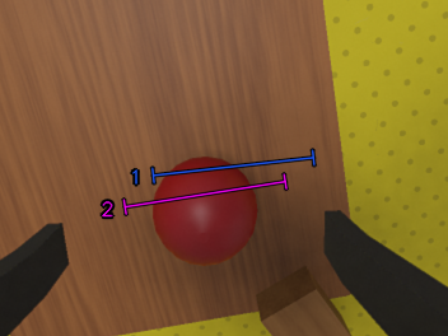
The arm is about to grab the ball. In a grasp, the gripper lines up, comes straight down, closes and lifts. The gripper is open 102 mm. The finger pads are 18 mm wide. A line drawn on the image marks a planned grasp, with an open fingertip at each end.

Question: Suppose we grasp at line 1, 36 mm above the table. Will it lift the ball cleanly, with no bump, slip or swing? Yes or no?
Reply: No
